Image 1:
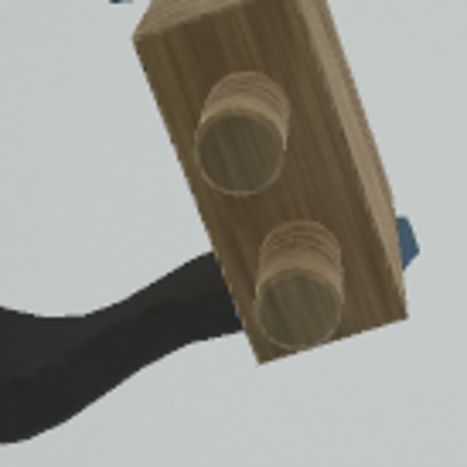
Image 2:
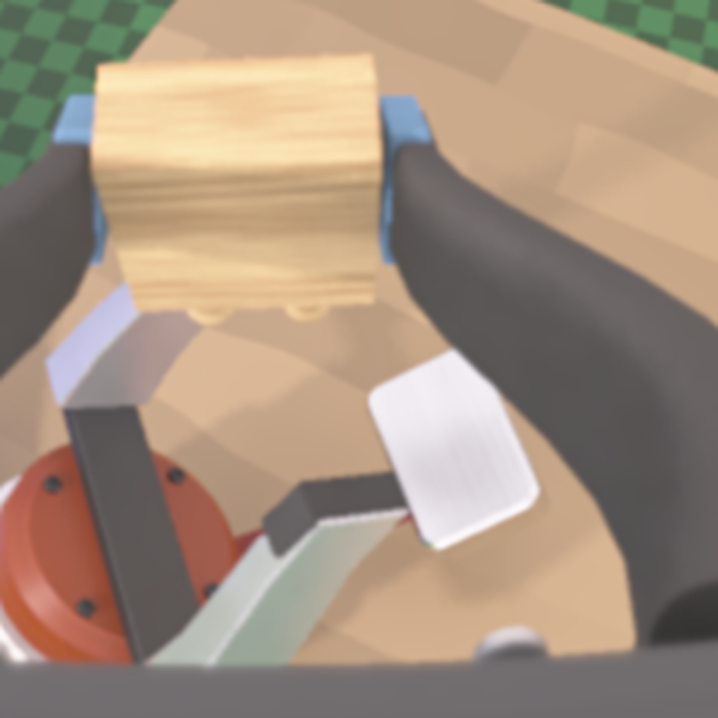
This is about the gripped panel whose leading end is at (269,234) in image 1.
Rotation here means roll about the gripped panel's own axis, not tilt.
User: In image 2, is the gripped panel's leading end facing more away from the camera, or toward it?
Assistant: away
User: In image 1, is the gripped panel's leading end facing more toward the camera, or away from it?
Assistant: toward
